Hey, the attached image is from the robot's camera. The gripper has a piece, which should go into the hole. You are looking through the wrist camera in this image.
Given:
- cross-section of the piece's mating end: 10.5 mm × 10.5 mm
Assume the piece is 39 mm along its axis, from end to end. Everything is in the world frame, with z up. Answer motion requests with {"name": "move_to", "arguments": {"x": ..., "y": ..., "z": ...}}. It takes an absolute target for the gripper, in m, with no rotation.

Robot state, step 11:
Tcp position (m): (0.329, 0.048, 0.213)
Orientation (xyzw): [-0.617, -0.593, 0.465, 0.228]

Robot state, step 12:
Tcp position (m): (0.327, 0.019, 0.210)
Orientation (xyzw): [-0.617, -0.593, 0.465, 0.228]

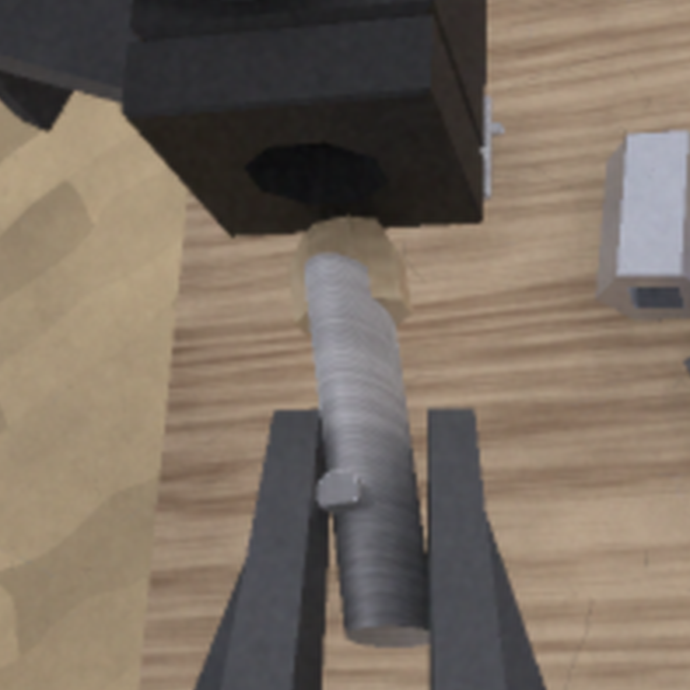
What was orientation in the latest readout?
[-0.617, -0.593, 0.465, 0.228]
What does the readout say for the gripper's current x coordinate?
0.327 m
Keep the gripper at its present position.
{"name": "move_to", "arguments": {"x": 0.327, "y": 0.019, "z": 0.210}}
